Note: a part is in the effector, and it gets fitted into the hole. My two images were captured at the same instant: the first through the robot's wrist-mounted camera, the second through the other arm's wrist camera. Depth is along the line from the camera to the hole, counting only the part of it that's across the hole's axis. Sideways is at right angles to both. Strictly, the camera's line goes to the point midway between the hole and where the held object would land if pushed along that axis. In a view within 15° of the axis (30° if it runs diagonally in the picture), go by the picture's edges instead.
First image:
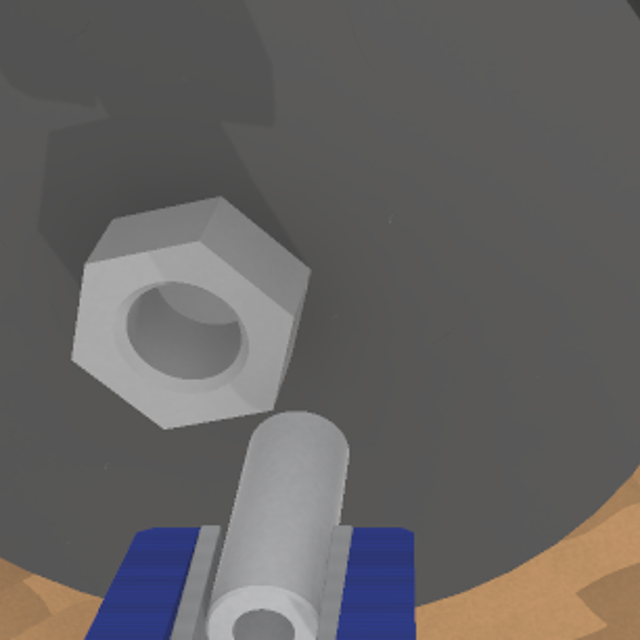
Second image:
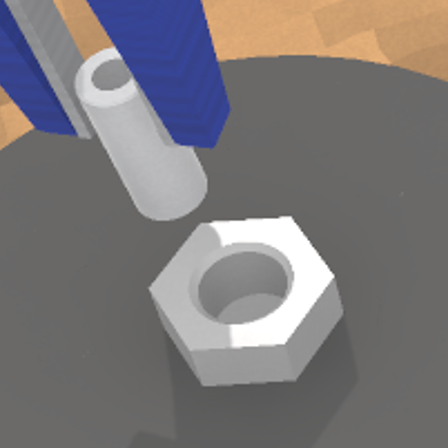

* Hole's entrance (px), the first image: (180,338)
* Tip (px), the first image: (299,451)
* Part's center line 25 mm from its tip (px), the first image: (265,625)
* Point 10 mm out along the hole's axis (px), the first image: (153,396)
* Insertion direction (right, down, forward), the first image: [0.08, -0.44, 0.90]
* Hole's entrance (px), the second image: (241,282)
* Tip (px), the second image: (171,191)
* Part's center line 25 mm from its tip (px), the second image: (114,78)
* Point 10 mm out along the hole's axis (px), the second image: (227,240)
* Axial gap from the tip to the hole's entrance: 5 mm
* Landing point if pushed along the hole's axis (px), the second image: (178,211)
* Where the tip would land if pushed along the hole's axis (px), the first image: (308,422)

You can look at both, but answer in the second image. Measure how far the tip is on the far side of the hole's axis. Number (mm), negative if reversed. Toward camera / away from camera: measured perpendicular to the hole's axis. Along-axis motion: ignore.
17

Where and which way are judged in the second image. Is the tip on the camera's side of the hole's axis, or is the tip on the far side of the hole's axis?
Far side

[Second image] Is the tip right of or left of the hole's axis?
Left

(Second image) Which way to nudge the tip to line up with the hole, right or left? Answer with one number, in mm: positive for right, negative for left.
5

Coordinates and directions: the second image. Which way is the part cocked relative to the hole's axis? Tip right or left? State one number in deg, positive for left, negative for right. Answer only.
-5

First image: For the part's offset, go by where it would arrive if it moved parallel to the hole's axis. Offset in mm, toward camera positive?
-5 mm
